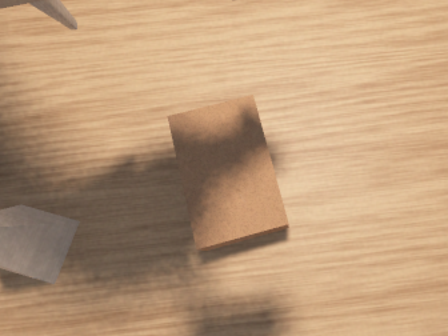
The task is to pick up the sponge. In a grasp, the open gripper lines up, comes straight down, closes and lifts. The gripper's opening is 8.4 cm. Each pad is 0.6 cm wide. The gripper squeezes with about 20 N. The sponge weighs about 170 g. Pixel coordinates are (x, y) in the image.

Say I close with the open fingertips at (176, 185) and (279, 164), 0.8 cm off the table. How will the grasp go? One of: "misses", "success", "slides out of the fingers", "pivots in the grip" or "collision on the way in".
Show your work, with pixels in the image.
Way in: clear.
The fingers overlap it by 2.2 cm from their tips.
Width at the pads: 6.8 cm
Once gripped, the pads press on it head-on.
Weight: about 170 g
Center of mass: (229, 173), 0.2 cm horizontally from the middle of where it's gripped
The pads can hold that.
Answer: success
